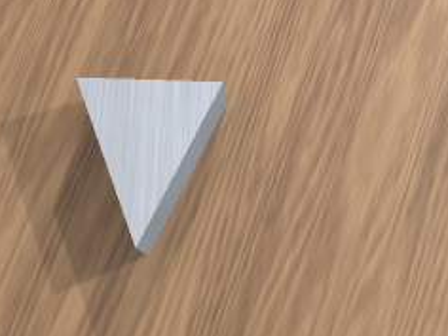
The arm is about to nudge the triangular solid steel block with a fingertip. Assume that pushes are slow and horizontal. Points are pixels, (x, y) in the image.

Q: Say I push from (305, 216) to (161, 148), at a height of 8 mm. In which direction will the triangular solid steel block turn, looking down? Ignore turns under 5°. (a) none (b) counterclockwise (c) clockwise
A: a
